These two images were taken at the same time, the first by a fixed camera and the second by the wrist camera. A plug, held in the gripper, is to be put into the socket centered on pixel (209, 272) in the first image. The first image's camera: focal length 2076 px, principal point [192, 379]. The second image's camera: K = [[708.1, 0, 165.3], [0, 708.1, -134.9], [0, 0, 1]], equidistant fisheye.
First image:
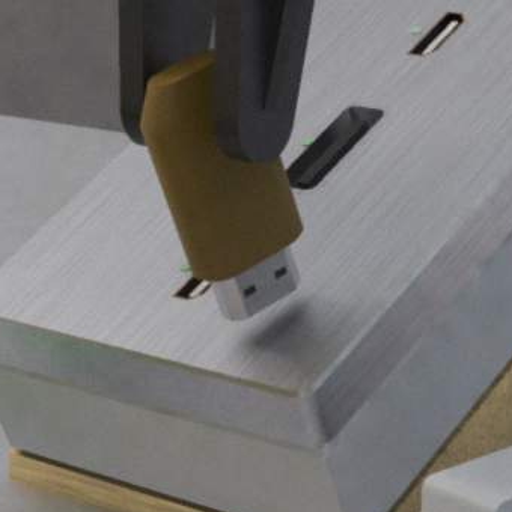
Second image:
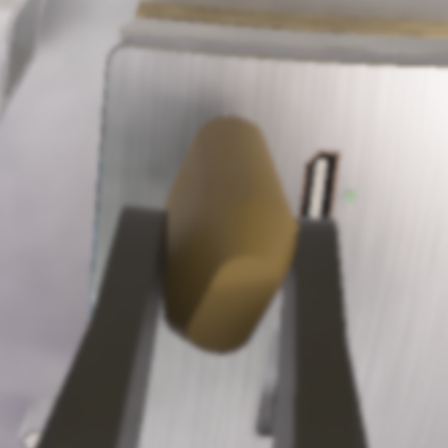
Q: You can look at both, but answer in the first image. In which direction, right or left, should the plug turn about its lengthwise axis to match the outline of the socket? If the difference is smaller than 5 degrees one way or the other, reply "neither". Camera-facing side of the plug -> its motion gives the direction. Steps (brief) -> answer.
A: Across its tip, its midline runs from [230, 322] to [299, 280]
Matched to the socket, that would run from [239, 324] to [290, 278]
So it's rolled about 18° left
Final answer: Right
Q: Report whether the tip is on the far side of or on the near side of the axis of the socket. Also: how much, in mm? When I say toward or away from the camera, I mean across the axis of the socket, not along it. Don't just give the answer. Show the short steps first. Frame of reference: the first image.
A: The first image: tip at [265, 301], socket at [209, 272]
The second image: tip at [211, 152], socket at [318, 194]
Let g be the gap along the axis, d the offset away from the first image's camera, and s the offset to the right in the first image
s ≈ 7.2 mm
In the first image it looks -7.2 mm out along the axis: 0.83 g + 0.56 d - 0.01 s = -7.2
In the second image it looks -10.5 mm out along the axis: 0.35 g + 0.84 d + 0.4 s = -10.5
Solving: g = 3.0 mm, d = -17.2 mm
Final answer: Near side, 17.2 mm
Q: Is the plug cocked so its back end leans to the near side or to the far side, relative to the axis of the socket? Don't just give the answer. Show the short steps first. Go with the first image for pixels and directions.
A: Tip at [265, 301]
30 mm back along its center line: [209, 135]
If it were straight, that would be at [215, 147]
The difference has a component of 15.5 px to the far side
At about 3.34 px/mm, that's 15.5 / 3.34 = 4.6 mm
Its back end leans asin(4.6 / 30) = 9° that way, so its tip points to the near side
Final answer: Far side
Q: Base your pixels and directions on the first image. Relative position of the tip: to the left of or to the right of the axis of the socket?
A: Right
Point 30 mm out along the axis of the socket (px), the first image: [159, 124]
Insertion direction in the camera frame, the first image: [0.27, 0.76, 0.60]
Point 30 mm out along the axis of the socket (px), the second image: [340, 276]
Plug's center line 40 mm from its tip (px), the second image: [233, 299]
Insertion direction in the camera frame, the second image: [0.12, 0.12, 0.99]
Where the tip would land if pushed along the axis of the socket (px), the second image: [212, 147]
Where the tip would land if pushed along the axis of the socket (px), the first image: [269, 315]
